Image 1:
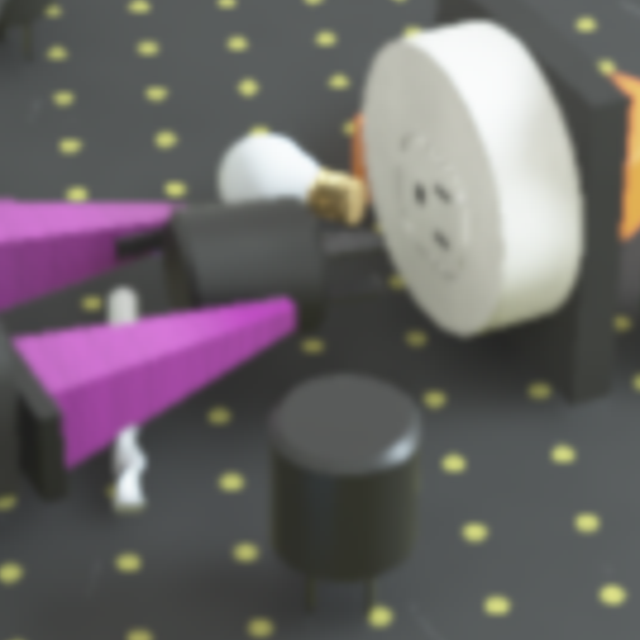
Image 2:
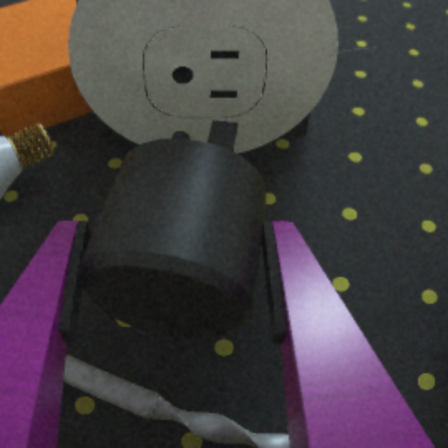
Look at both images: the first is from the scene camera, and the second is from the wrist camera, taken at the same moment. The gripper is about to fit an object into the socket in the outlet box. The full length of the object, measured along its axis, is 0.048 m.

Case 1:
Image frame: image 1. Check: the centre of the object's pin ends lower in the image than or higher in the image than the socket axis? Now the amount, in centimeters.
Lower, 0.7 cm
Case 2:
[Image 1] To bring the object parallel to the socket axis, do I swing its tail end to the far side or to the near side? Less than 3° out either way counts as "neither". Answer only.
Near side
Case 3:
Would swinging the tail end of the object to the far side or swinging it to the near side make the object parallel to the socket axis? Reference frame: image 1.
Near side
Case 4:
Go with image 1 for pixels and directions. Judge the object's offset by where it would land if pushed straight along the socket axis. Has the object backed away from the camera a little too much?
Yes
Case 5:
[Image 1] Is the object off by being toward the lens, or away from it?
Away from the lens, 6 mm.
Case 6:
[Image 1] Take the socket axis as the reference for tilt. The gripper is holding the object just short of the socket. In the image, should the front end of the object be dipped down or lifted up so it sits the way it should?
up
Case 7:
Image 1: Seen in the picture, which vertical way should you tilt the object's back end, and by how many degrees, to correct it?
Down, 6°
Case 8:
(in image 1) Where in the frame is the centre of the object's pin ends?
(374, 252)
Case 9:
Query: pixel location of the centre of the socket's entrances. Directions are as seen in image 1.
(431, 205)
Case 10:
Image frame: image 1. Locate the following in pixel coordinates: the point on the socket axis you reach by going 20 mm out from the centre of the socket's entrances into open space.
(355, 225)
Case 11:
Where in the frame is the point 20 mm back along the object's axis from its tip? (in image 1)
(292, 264)
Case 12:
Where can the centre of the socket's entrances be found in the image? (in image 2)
(205, 75)
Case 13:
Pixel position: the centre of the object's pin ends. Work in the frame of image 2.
(204, 139)
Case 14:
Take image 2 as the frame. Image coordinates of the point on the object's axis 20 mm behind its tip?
(189, 198)
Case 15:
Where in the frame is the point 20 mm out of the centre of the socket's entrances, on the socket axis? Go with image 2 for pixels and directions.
(206, 125)
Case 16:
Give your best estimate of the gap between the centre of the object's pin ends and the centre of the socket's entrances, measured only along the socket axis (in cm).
1.5 cm
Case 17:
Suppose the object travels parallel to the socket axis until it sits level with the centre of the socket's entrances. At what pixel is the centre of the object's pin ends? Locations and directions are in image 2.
(203, 102)
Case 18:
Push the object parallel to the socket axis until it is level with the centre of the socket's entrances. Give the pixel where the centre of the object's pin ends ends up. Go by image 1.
(429, 238)
